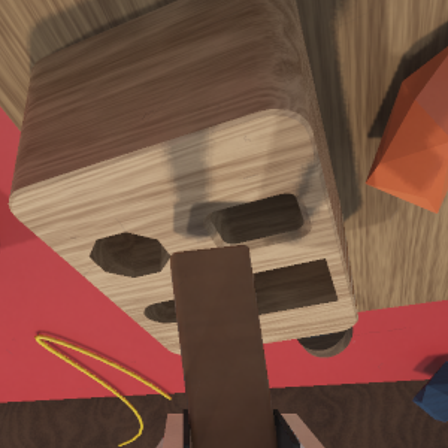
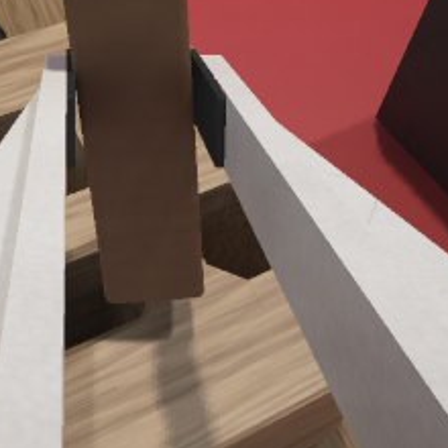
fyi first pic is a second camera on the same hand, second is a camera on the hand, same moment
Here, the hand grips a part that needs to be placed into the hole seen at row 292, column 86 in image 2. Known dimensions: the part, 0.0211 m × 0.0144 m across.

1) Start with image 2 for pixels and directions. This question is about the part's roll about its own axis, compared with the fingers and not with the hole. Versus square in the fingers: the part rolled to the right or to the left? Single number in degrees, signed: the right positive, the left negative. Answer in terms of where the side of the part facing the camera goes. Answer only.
-1

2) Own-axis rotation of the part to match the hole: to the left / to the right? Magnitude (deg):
right, 23 degrees

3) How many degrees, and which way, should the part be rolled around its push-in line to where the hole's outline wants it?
23° counterclockwise.

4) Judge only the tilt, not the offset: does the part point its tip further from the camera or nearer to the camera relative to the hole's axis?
nearer

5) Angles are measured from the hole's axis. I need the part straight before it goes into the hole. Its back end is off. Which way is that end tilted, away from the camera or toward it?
Away from the camera.

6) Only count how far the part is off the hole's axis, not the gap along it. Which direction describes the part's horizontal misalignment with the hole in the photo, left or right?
Right

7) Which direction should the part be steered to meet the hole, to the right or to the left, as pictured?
It should be steered to the left.

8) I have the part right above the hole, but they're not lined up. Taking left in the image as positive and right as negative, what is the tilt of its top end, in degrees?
9°
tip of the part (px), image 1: [208, 256]
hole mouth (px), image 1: [257, 225]
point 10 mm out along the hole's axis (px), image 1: [259, 255]
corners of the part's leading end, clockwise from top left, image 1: [172, 252], [246, 244], [240, 259], [172, 266]
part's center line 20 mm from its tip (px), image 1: [217, 327]
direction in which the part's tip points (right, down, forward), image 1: [-0.12, -0.98, 0.15]
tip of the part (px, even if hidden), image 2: [152, 274]
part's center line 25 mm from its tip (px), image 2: [143, 187]
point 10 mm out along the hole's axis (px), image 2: [86, 272]
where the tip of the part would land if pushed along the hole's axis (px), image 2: [148, 296]
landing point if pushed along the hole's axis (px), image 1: [207, 223]
